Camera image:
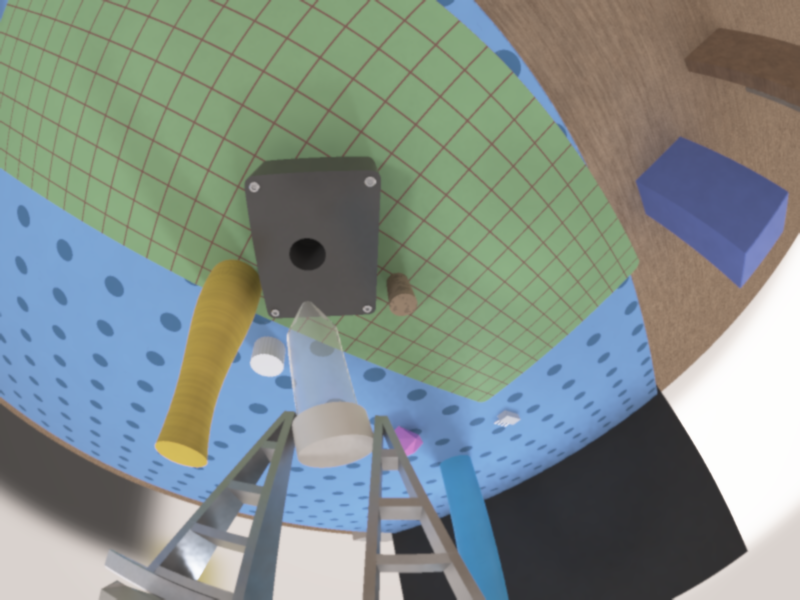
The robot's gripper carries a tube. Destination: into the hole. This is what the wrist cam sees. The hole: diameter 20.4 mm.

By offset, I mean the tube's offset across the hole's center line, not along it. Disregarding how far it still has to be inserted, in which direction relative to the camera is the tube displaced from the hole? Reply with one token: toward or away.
toward
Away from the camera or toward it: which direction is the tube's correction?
Away from the camera.
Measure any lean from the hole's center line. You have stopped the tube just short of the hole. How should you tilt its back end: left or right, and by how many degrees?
Left, 10°
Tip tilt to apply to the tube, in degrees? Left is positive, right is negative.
-10°
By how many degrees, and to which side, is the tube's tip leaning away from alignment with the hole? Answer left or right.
10 degrees, left
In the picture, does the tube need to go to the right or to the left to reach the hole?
It needs to go to the left.
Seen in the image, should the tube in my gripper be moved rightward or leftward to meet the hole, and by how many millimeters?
Leftward, 3.2 mm
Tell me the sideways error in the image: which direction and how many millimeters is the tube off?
Right, 3.2 mm
